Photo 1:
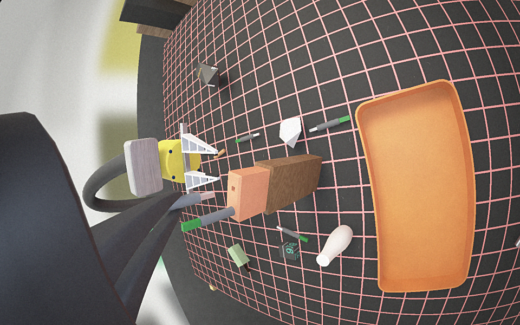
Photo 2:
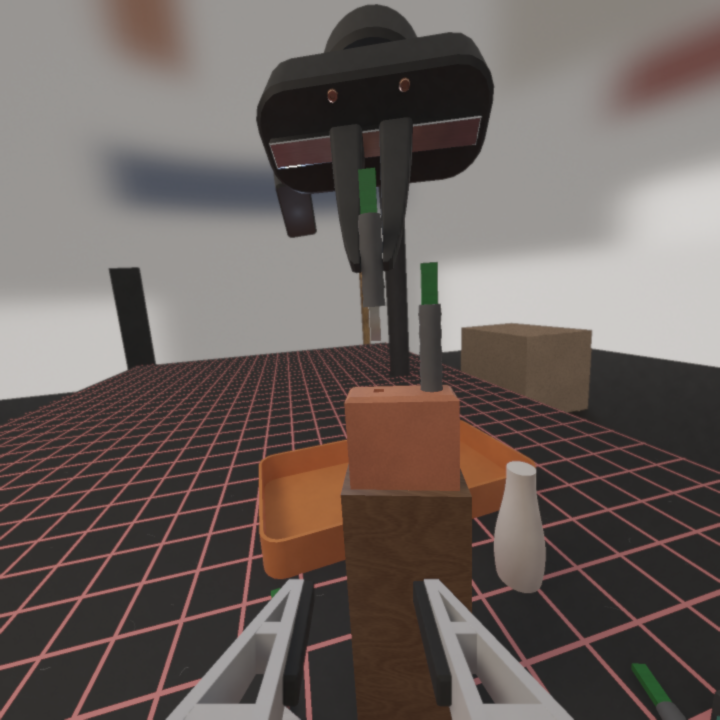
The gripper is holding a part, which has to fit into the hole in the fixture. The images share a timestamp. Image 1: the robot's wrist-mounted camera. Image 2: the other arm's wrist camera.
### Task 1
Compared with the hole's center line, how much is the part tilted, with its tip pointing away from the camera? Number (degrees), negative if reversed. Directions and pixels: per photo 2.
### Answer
+0.2

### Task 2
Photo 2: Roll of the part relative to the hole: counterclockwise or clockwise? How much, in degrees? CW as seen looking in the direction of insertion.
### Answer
Unclear from this view: somewhere between 29.0 deg clockwise and 19.0 deg counterclockwise. A closer look or another angle would help.

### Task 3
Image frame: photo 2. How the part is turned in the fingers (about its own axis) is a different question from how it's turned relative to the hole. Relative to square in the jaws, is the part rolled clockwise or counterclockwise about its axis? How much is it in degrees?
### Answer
Hard to tell from this view: somewhere between 38.0 deg clockwise and 10.0 deg counterclockwise. A closer look or another angle would help.

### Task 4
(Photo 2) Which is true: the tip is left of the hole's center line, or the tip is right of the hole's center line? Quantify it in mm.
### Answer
0.0 mm

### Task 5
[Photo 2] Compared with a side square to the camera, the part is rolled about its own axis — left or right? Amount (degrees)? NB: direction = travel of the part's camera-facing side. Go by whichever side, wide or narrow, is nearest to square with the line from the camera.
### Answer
Can't tell exactly from this view: somewhere between 12.0 deg left and 35.0 deg right. I'd look again from closer, or from another side.
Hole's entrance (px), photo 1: (233, 188)
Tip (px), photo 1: (213, 194)
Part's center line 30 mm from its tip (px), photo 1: (177, 202)
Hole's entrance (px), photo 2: (378, 390)
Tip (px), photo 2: (376, 340)
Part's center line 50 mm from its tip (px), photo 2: (368, 205)
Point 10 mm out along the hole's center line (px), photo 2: (377, 366)
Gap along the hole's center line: 20.5 mm
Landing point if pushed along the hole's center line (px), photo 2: (378, 390)
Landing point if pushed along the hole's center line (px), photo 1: (233, 188)
